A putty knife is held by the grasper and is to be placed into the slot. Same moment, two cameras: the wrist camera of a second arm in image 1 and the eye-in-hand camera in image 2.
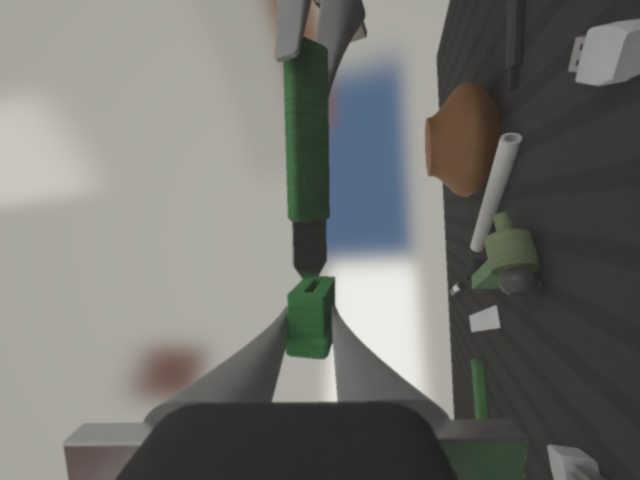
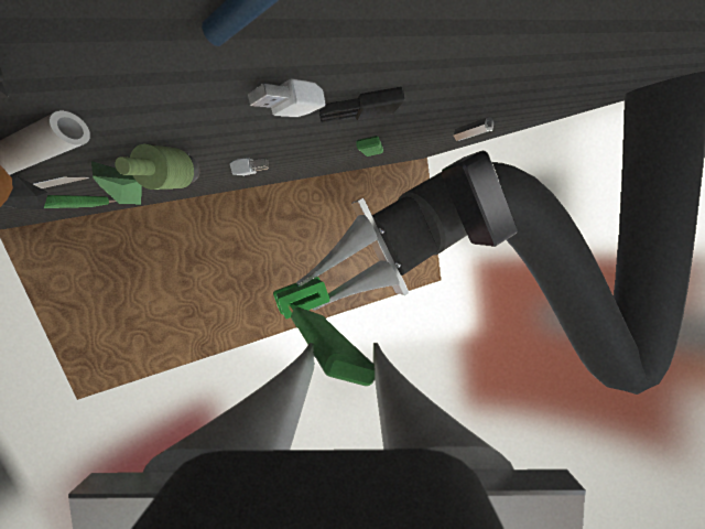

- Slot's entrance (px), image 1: (313, 284)
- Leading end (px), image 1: (310, 277)
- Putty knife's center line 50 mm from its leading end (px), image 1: (308, 183)
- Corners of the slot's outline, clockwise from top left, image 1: (315, 278), (321, 279), (312, 292), (304, 291)
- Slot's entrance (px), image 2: (305, 300)
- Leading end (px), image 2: (299, 307)
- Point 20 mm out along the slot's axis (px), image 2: (310, 305)
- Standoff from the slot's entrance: 2.1 mm
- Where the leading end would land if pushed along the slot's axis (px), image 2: (299, 306)
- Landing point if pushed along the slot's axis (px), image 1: (310, 281)
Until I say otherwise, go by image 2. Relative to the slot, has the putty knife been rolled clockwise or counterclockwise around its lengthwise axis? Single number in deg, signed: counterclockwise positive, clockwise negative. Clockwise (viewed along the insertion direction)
-41
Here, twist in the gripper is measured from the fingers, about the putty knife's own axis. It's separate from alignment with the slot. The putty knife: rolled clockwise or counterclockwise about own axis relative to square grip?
Clockwise
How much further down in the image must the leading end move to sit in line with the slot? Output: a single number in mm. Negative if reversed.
-4.9
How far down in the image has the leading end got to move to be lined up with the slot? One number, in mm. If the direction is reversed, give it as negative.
-4.9
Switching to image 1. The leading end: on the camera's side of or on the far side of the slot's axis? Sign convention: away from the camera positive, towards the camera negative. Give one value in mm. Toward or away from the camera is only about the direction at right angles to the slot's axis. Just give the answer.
6.7
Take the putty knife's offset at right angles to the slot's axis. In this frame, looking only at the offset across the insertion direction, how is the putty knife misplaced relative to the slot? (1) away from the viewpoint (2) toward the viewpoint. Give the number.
1
